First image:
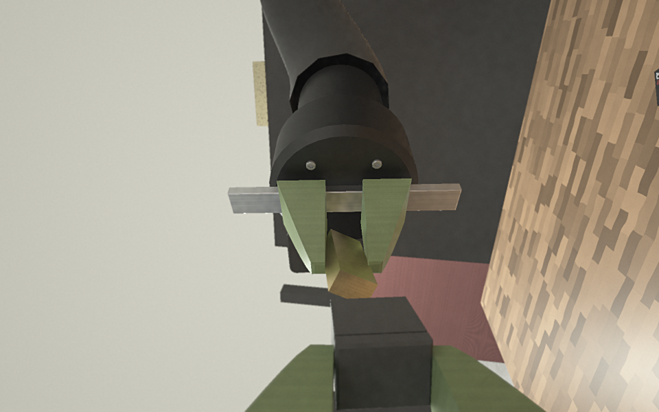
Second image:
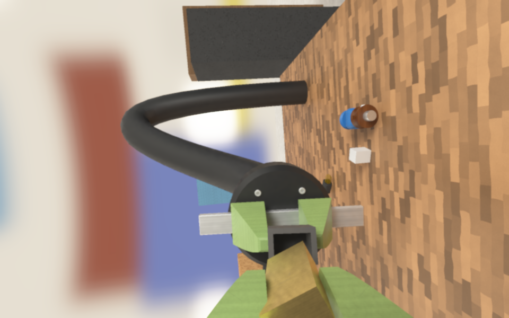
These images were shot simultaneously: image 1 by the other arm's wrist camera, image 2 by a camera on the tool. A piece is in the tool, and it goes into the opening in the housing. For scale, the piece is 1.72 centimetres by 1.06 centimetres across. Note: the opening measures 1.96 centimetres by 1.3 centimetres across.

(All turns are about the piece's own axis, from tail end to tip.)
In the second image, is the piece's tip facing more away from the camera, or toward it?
Away

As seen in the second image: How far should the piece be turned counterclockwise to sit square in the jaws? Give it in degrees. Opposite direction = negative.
-27.0

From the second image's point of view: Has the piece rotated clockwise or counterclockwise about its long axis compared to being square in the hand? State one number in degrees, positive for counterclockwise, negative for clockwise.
27.0

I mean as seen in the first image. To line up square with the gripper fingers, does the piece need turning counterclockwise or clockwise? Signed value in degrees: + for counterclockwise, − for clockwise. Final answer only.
27.0
